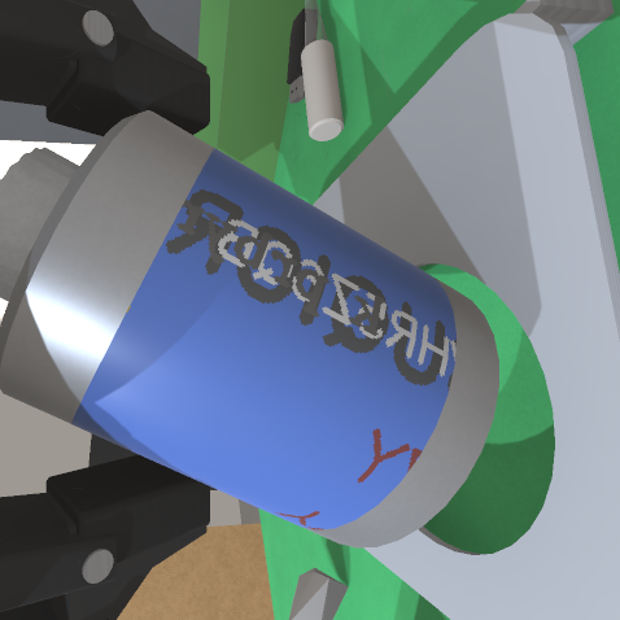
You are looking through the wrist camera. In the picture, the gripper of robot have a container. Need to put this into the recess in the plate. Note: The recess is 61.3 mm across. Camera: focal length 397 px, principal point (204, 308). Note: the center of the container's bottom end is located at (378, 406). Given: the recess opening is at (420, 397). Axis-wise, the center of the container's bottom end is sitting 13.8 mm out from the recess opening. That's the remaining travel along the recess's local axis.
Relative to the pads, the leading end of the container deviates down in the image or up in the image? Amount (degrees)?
Down, 27°
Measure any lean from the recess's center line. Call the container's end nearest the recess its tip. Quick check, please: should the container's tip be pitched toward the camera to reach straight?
Yes
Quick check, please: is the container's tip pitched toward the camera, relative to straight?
No
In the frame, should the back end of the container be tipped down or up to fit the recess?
down
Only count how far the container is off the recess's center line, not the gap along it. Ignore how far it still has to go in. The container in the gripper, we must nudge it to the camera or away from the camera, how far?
Away from the camera, 5.6 mm.
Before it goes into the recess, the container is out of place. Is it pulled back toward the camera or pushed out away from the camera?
Pulled back
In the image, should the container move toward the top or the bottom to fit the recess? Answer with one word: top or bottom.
top
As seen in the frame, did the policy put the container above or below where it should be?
Below
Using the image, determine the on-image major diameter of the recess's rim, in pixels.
296 px
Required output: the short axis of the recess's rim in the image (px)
191 px
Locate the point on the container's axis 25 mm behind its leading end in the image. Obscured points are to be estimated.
(277, 353)
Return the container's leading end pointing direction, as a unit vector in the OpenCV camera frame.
[0.88, 0.46, 0.15]
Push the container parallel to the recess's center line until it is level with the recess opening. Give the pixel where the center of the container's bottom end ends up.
(438, 404)
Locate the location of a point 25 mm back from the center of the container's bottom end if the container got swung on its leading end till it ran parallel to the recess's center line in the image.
(262, 410)
